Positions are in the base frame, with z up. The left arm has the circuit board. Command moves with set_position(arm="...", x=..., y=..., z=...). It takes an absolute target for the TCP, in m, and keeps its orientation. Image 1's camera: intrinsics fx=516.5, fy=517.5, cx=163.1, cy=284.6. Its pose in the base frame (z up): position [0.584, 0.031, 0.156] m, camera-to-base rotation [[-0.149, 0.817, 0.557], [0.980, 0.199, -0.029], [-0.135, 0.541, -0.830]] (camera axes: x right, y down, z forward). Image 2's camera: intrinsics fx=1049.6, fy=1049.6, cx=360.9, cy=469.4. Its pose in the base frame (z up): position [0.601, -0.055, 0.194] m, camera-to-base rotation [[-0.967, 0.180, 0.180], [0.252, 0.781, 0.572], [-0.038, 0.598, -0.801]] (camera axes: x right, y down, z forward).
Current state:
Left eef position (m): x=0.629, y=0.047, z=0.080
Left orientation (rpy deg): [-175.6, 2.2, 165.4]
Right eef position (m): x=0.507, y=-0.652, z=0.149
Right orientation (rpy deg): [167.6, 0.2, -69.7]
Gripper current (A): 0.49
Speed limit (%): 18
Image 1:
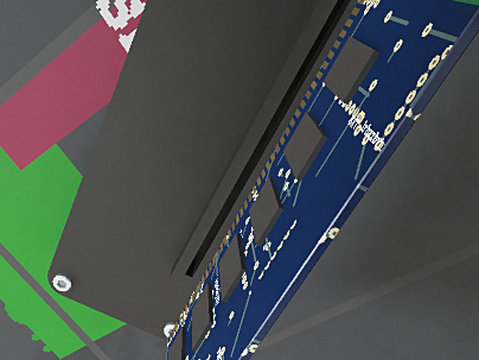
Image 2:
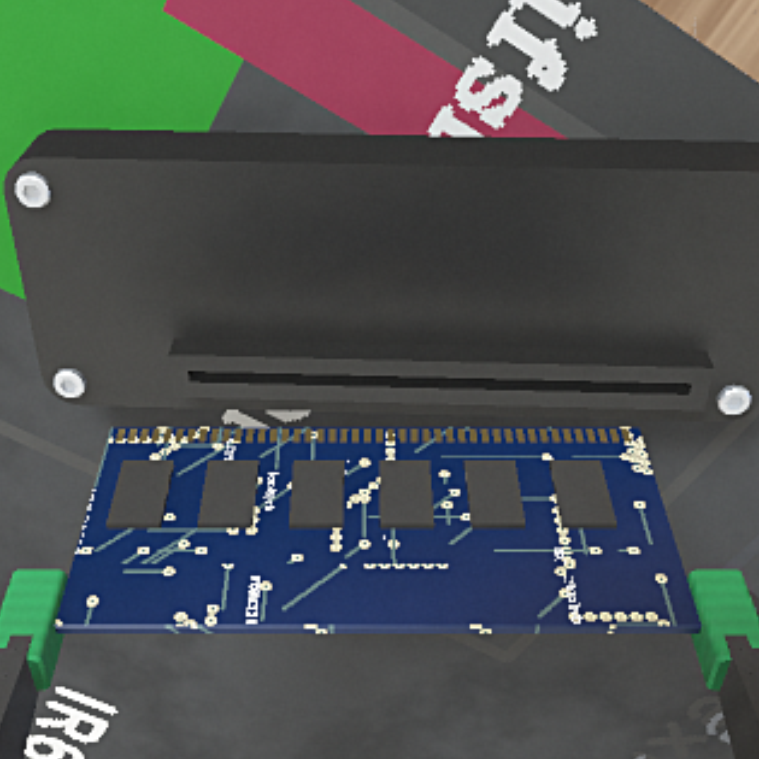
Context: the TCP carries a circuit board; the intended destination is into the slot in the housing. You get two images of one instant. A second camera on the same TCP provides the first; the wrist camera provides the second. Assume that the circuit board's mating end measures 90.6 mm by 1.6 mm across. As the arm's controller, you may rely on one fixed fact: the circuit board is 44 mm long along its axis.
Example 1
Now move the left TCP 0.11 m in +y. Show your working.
Now at x=0.629, y=0.047, z=0.080
Move by x=0.000, y=0.110, z=0.000
x: 0.629 + 0.000 = 0.629
y: 0.047 + 0.110 = 0.157
z: 0.080 + 0.000 = 0.080
Answer: set_position(arm="left", x=0.629, y=0.157, z=0.080)
